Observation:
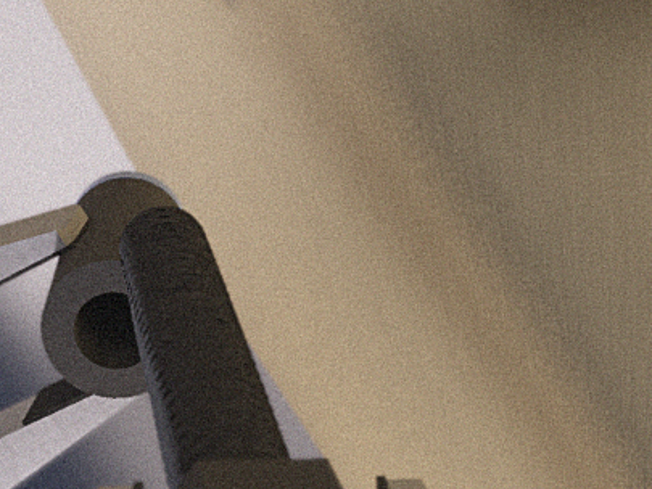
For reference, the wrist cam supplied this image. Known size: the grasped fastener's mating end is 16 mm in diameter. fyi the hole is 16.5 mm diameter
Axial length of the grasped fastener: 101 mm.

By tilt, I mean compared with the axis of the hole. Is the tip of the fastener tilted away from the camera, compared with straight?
No

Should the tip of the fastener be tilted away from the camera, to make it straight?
Yes

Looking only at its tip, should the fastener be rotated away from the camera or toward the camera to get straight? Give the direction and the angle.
Away from the camera, 4°

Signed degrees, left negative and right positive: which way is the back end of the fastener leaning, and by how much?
+8°

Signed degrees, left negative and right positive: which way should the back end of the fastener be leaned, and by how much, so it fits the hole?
-8°

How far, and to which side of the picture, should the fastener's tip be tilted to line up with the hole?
8° to the right

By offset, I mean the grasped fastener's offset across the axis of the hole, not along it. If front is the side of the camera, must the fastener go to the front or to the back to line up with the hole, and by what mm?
To the back, 25.6 mm.

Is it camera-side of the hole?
Yes.

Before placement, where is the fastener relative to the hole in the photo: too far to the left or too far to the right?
It's too far to the right.

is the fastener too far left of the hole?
no
